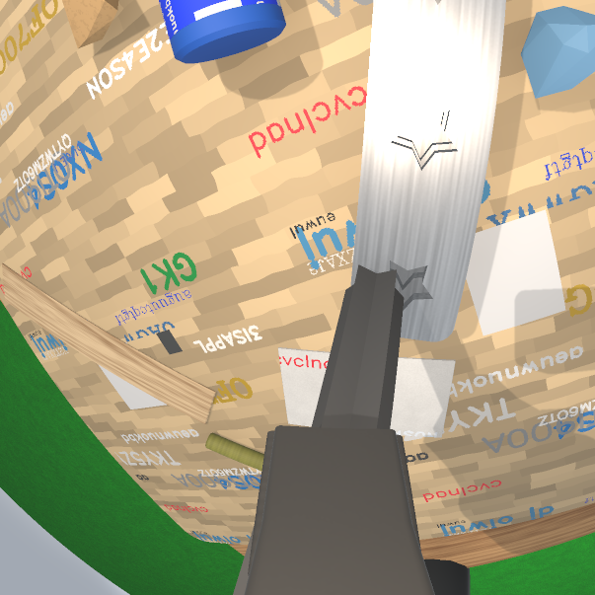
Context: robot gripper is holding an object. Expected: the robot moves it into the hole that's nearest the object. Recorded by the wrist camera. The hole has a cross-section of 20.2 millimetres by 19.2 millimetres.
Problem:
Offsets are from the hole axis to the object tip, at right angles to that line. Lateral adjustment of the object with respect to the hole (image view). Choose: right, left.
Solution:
Right

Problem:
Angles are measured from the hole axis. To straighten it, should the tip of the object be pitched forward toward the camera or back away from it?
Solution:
The tip should be pitched back away from the camera.

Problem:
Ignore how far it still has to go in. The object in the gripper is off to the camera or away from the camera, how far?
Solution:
To the camera, 1.1 mm.

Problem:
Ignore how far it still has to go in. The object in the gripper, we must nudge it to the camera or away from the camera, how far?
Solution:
Away from the camera, 1.1 mm.

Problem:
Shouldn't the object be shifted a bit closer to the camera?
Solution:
No
